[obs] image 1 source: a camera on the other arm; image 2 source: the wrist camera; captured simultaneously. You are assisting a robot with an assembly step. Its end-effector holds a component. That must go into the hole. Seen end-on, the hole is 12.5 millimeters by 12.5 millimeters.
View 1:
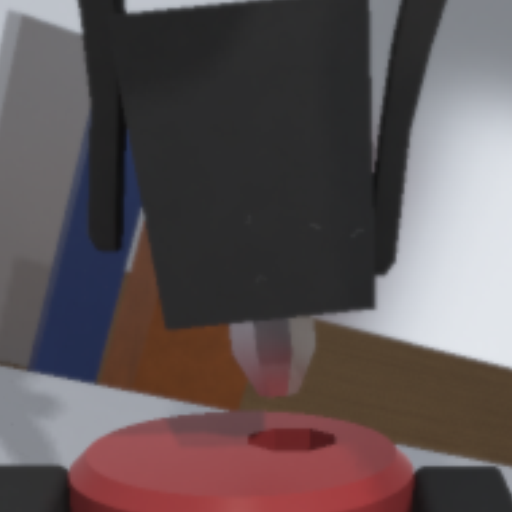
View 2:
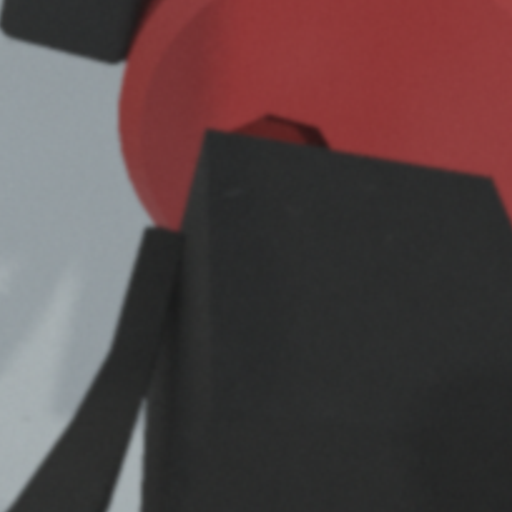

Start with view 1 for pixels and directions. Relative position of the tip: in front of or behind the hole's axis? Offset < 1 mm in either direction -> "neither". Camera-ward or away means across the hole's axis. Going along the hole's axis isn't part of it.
In front
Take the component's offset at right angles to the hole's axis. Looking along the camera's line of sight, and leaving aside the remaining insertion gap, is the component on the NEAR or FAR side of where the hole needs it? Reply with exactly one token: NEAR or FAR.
NEAR
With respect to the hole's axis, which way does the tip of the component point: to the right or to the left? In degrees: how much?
6° right
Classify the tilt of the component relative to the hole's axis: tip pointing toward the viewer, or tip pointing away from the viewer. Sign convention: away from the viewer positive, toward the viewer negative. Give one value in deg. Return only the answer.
-1
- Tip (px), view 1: (278, 392)
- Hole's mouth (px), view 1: (291, 439)
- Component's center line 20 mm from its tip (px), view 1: (263, 244)
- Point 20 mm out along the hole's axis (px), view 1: (291, 298)
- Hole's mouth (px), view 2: (276, 169)
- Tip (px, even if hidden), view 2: (303, 187)
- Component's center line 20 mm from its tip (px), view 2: (325, 323)
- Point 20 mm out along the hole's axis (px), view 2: (273, 290)
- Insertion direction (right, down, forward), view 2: [-0.08, -0.65, 0.76]
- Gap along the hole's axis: 8 mm
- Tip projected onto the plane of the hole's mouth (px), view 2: (302, 144)
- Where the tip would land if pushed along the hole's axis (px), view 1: (279, 446)
